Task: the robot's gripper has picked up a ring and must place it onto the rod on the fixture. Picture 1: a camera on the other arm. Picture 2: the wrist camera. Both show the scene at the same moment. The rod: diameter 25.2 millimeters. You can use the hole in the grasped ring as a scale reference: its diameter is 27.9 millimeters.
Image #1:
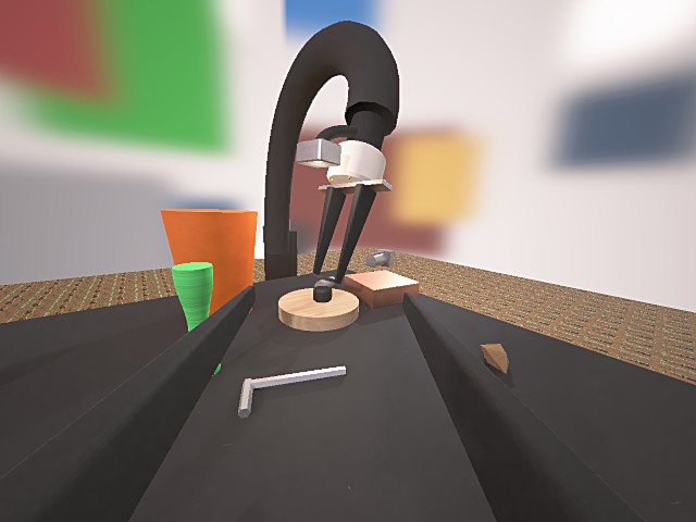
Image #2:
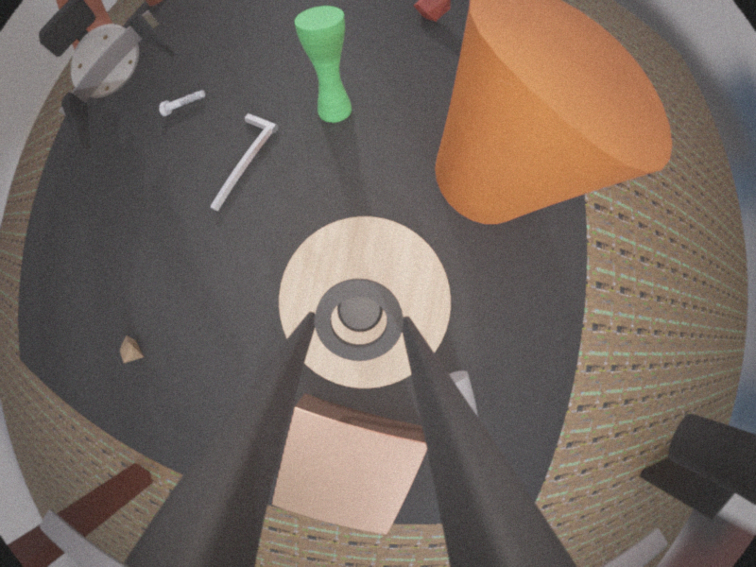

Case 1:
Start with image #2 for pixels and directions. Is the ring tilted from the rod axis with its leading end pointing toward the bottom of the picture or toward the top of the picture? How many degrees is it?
Up, 21 degrees
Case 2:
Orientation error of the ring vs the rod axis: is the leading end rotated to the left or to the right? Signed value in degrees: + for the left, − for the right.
1
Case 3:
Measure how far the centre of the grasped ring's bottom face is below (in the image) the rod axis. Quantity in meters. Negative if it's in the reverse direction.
0.0050
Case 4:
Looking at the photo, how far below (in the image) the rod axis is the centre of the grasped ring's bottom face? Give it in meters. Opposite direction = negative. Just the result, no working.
0.0050
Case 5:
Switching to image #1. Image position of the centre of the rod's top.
[322, 288]
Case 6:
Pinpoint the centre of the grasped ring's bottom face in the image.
[325, 280]
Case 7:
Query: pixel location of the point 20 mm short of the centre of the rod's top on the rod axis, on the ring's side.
[322, 273]
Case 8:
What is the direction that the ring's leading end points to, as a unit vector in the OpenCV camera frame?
[-0.27, 0.96, -0.07]
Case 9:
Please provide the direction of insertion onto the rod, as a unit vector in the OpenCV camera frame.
[-0.03, 0.98, 0.21]
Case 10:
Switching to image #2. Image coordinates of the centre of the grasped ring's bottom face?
[358, 320]
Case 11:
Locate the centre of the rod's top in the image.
[359, 309]
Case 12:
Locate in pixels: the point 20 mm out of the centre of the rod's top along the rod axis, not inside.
[358, 310]
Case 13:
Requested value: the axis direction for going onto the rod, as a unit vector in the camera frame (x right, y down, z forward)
[-0.03, 0.06, 1.00]
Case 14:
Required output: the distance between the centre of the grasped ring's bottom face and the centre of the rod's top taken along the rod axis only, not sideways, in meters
0.0103 m
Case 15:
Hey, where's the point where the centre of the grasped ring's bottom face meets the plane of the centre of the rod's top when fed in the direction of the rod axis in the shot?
[359, 318]
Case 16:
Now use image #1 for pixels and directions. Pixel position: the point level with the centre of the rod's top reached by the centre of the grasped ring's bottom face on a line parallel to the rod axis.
[325, 287]
